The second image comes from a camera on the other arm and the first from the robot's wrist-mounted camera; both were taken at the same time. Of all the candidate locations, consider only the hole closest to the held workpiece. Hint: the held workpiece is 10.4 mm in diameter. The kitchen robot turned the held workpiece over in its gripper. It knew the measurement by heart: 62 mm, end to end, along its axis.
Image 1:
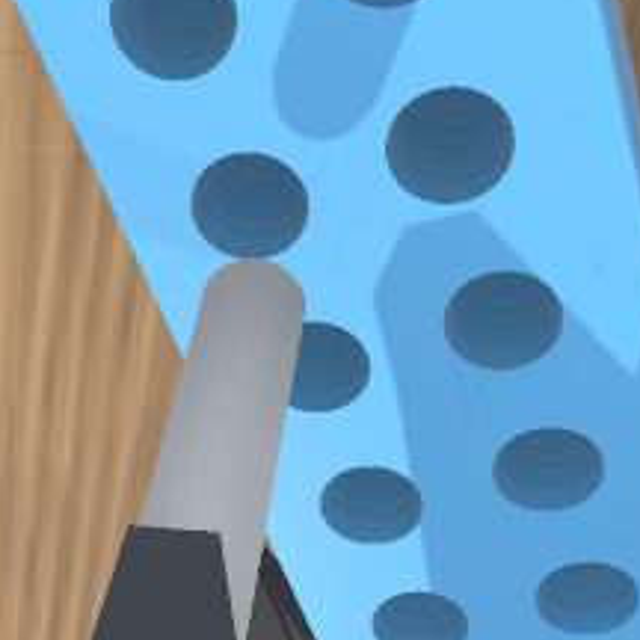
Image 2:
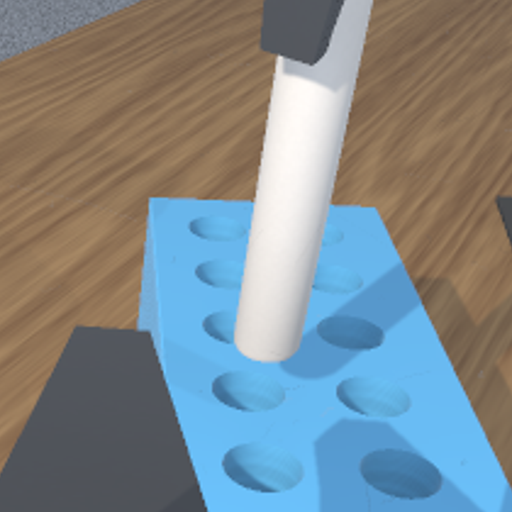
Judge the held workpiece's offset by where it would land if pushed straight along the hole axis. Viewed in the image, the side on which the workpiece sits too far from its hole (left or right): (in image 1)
Right
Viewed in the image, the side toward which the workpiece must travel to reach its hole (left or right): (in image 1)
Left
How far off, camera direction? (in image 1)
3.3 mm too far from the camera.
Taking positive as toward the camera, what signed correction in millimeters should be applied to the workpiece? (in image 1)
+3.3 mm
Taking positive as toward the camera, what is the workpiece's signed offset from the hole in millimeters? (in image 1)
-3.3 mm
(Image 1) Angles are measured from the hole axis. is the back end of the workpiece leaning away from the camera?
yes
